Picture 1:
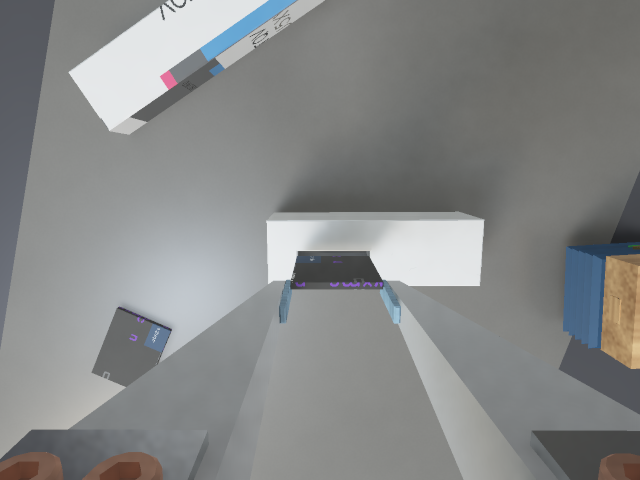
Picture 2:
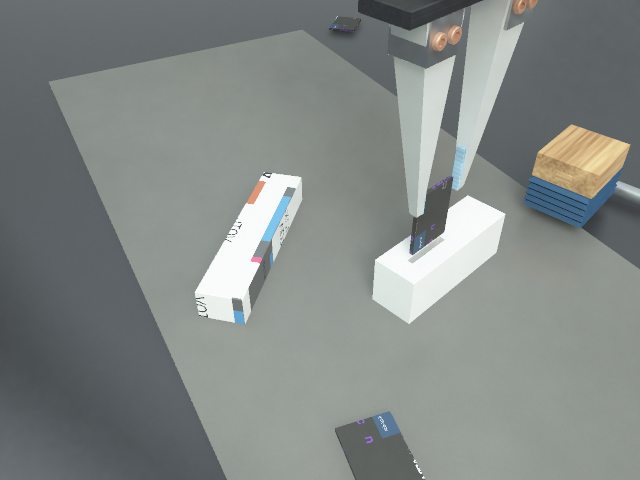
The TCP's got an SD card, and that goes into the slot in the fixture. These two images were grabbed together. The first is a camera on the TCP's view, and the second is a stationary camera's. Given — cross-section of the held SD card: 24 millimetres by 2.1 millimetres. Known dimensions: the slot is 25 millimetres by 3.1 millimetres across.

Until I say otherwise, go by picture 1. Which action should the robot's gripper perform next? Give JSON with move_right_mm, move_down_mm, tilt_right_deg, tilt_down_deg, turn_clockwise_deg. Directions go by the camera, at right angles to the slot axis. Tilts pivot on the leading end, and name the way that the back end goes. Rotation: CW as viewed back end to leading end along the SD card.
{"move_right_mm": 0.4, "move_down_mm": -0.1, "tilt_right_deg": 0, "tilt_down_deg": 0, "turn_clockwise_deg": 0}
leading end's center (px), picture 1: (332, 258)
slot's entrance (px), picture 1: (333, 255)
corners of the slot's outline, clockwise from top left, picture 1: (297, 251), (370, 251), (370, 260), (297, 260)
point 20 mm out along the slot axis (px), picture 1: (336, 269)
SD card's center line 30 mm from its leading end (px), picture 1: (336, 283)
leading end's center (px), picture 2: (427, 242)
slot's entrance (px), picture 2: (426, 249)
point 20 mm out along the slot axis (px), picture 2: (431, 215)
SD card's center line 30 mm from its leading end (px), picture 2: (434, 190)
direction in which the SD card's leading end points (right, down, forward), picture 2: [0.01, 0.77, 0.64]
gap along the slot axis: 4 mm
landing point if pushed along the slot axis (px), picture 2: (426, 249)
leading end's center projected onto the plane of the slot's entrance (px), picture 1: (332, 256)
